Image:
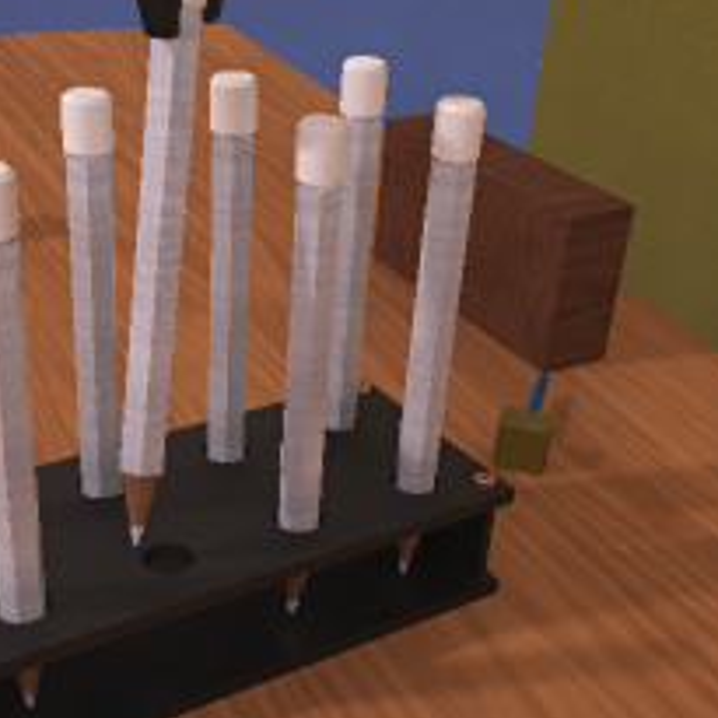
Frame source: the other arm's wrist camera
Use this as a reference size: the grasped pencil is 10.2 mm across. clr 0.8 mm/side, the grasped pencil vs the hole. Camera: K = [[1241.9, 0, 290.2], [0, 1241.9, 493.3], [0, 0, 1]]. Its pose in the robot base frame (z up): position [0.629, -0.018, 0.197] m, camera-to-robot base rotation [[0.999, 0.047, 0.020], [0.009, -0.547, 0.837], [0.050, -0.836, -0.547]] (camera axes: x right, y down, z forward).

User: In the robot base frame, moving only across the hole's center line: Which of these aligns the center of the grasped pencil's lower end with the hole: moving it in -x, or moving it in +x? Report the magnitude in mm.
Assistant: 7 mm +x
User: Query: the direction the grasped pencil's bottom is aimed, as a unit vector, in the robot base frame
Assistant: [-0.07, -0.18, -0.98]
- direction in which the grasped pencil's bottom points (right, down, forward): [-0.12, 0.92, 0.38]
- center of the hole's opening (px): (168, 558)
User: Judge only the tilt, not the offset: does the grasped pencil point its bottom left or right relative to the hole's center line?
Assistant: left
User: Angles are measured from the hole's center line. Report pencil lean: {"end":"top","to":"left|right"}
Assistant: {"end":"top","to":"right"}
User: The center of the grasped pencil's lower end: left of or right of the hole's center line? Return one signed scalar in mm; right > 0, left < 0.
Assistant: -7
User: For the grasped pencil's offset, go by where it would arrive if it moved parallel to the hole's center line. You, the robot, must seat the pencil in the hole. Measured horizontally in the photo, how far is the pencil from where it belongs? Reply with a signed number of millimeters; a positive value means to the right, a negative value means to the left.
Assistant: -7 mm
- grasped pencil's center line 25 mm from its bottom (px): (144, 436)
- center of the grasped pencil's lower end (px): (135, 543)
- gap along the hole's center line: 5 mm
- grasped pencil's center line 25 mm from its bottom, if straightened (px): (133, 445)
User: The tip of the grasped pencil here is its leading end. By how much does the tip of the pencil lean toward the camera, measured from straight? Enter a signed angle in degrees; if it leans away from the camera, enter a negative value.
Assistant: 10.1°
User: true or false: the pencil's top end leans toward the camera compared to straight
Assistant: false
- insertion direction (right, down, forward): [-0.05, 0.84, 0.55]
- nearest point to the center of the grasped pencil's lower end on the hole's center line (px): (168, 538)
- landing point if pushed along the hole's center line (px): (136, 563)
